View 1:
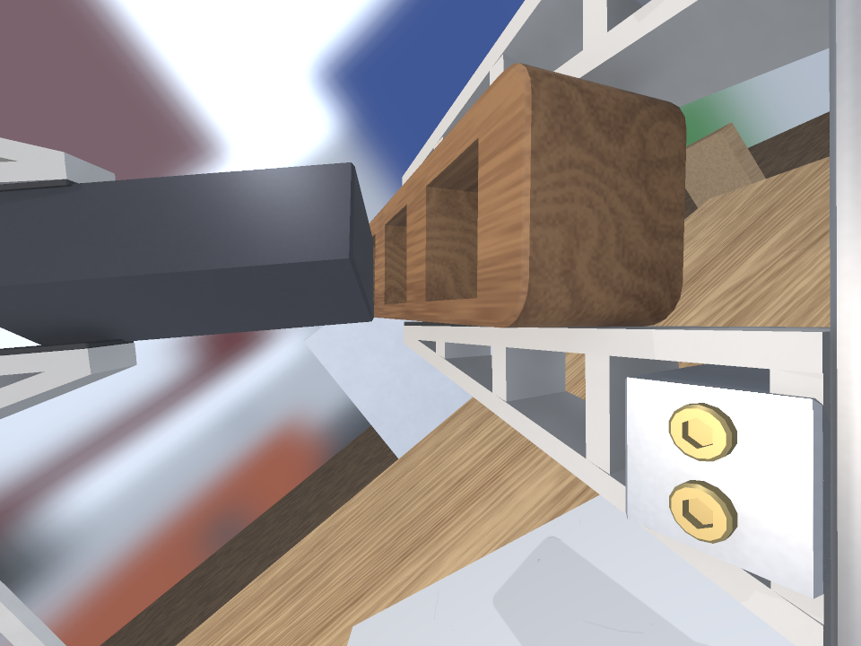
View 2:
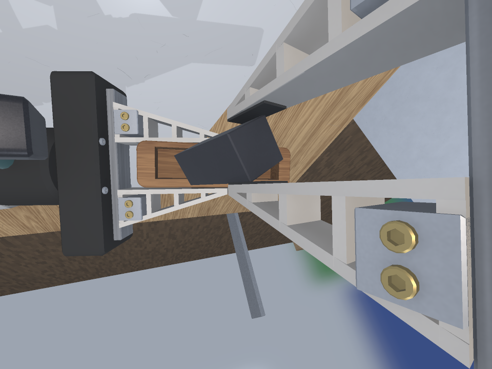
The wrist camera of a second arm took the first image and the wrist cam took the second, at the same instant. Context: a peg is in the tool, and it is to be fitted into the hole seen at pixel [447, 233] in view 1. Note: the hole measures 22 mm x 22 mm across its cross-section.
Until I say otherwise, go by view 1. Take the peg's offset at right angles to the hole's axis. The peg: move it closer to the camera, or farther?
Closer
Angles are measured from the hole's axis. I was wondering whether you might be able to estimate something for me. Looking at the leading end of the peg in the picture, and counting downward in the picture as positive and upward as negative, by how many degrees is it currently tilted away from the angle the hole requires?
-8°
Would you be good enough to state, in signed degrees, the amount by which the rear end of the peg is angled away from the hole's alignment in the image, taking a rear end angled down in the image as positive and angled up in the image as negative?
+8°
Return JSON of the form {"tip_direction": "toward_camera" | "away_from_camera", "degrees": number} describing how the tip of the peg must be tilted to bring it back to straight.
{"tip_direction": "away_from_camera", "degrees": 18}
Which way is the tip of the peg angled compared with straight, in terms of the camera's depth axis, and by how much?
Toward the camera, 18°
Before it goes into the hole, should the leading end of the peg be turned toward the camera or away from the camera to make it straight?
away
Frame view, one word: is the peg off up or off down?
down
